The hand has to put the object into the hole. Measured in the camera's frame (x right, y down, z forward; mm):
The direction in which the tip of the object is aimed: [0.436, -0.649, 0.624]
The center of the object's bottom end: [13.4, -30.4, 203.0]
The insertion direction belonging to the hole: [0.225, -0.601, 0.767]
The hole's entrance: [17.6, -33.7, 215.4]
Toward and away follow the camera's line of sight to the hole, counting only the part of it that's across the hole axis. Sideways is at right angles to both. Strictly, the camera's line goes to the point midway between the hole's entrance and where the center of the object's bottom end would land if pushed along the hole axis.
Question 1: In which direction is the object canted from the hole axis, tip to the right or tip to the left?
Right
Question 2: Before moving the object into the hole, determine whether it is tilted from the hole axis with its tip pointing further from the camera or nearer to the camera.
Nearer
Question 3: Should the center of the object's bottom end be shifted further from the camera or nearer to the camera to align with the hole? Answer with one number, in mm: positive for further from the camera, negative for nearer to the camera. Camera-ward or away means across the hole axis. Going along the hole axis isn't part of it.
4.5
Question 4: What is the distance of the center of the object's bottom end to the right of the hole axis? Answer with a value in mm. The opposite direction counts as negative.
-2.6
